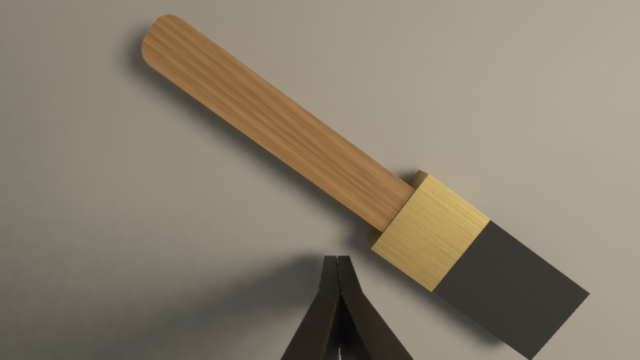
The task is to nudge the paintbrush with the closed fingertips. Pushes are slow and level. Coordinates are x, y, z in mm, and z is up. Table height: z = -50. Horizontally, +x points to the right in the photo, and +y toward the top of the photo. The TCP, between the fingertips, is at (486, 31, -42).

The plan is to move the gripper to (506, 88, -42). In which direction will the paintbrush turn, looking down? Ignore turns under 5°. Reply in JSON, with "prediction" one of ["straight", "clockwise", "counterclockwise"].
{"prediction": "clockwise"}

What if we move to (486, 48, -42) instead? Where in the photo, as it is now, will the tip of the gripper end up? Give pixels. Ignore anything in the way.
(337, 237)
